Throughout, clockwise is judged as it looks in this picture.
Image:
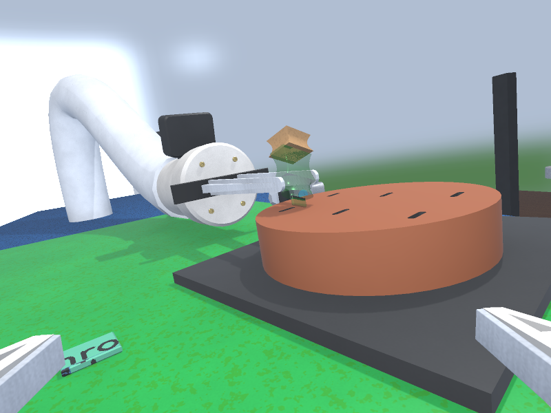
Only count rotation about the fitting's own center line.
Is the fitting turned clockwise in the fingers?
yes
